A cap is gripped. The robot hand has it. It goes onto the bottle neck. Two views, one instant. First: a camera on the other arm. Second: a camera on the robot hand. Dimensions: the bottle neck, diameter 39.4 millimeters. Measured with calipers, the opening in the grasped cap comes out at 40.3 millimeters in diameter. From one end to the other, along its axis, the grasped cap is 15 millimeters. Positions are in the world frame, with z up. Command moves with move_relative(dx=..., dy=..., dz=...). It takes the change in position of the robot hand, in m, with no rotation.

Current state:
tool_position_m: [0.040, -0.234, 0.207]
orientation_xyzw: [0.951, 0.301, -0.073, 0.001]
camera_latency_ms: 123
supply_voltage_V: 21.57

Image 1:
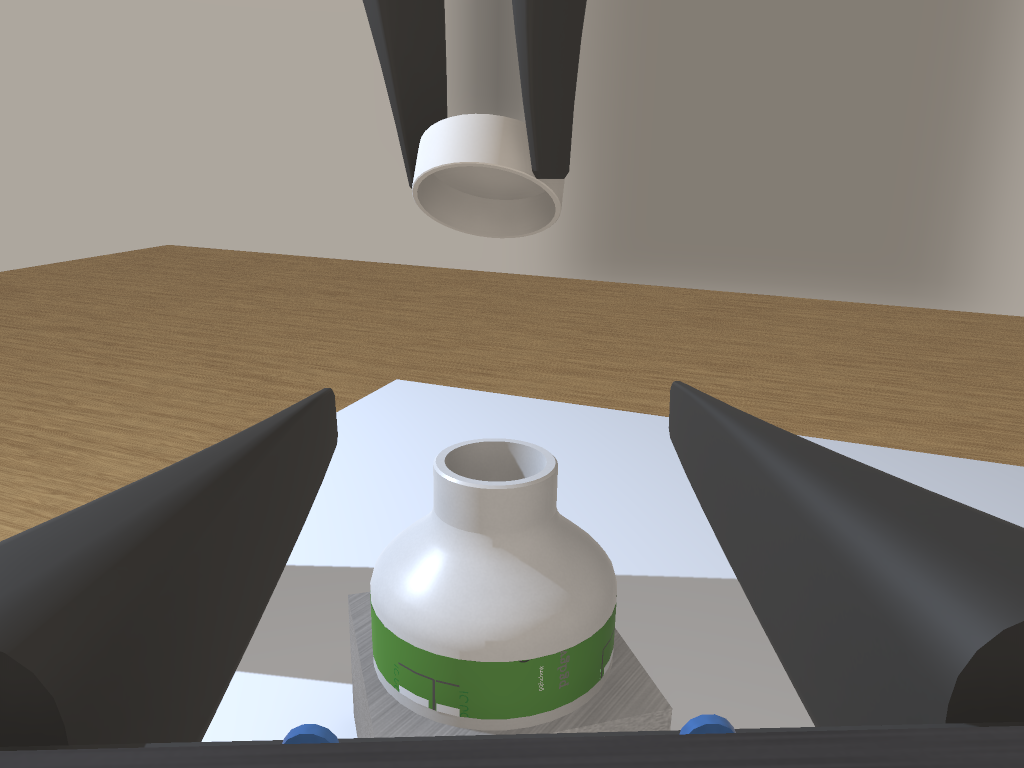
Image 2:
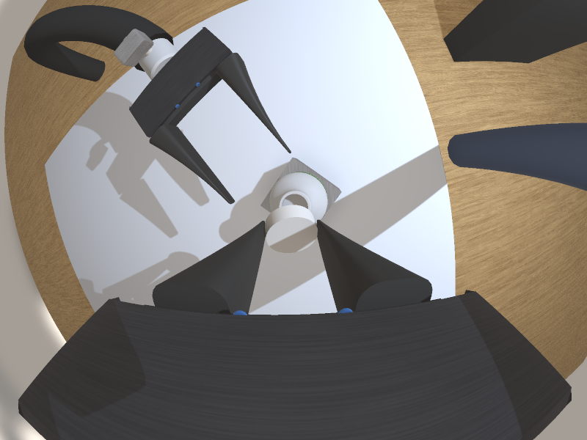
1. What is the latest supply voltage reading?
21.57 V
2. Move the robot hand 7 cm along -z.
move_relative(dx=0.000, dy=0.000, dz=-0.070)
